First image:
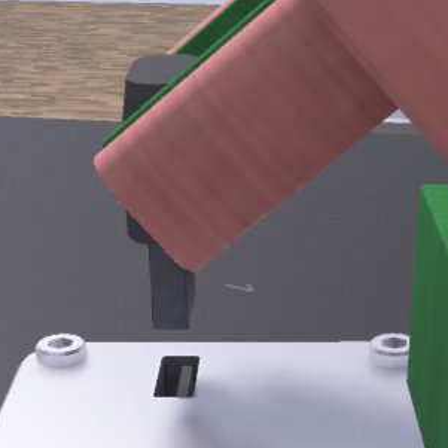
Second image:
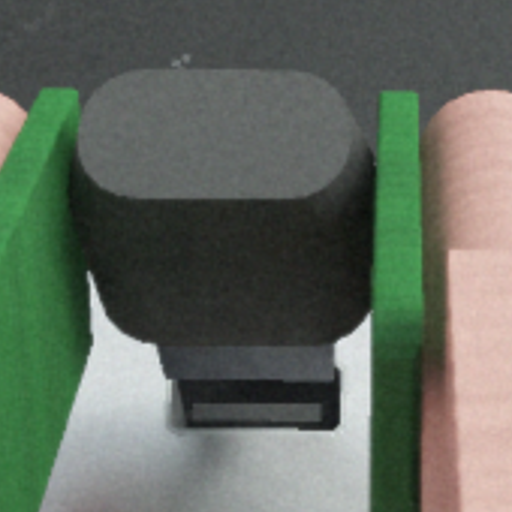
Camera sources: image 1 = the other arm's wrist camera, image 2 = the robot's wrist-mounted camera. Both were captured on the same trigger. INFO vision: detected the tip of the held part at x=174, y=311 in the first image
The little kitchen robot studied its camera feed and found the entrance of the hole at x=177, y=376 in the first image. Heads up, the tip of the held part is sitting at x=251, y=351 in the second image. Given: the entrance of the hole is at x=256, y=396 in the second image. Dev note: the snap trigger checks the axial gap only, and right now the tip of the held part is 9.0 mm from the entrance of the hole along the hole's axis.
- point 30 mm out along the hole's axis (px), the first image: x=167, y=153
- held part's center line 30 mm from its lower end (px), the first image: x=164, y=81
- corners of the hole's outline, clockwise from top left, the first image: x=162, y=356, x=200, y=356, x=193, y=398, x=152, y=398
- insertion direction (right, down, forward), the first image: [0.04, 0.94, 0.34]
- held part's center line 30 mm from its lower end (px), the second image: x=216, y=146
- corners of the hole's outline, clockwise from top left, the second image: x=173, y=363, x=341, y=365, x=340, y=430, x=169, y=428
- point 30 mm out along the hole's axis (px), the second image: x=227, y=218
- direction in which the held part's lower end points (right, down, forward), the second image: [0.00, 0.47, 0.88]
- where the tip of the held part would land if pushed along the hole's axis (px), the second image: x=258, y=397
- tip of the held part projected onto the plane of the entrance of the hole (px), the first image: x=177, y=375
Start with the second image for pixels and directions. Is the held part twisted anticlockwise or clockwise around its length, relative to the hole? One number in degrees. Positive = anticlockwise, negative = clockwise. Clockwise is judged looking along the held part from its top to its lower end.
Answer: 0.0
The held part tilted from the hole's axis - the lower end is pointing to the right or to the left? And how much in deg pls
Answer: right, 0.2°
